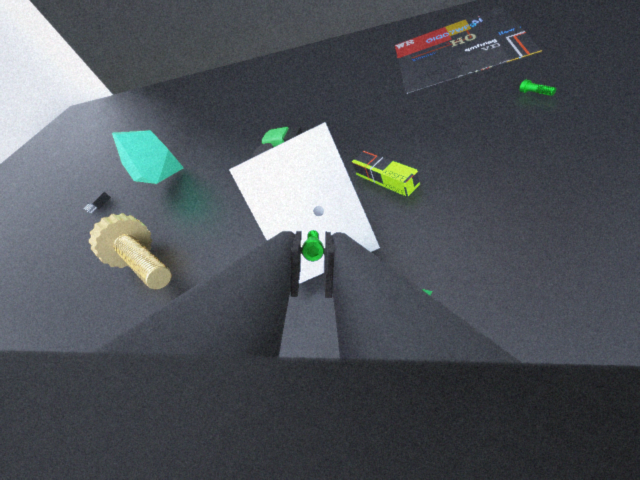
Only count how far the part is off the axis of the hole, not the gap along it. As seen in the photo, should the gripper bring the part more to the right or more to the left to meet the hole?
It should bring it more to the right.

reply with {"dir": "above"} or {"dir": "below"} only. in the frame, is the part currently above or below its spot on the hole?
{"dir": "below"}

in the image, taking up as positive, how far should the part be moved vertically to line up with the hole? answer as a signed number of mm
+1.6 mm

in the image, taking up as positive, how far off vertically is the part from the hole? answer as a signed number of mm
-1.6 mm
